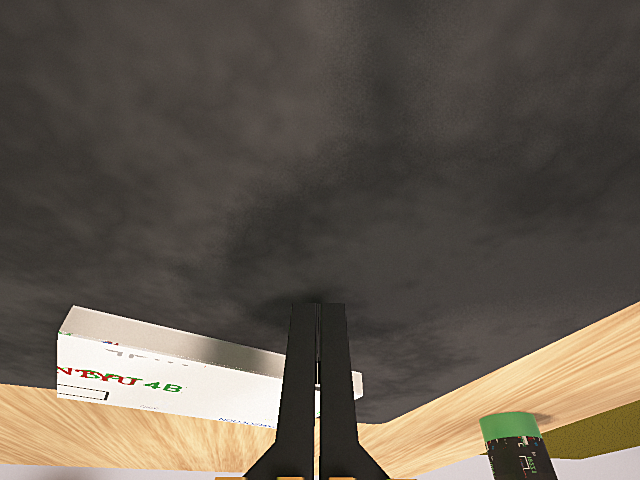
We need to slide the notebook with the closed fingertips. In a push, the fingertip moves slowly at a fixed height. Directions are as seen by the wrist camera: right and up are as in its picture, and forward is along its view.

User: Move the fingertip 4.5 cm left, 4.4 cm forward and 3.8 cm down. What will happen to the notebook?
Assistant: It slides along with almost no turn.

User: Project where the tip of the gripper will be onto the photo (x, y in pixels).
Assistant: (228, 374)

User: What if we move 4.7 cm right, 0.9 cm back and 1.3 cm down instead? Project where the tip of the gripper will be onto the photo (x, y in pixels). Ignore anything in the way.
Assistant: (457, 364)
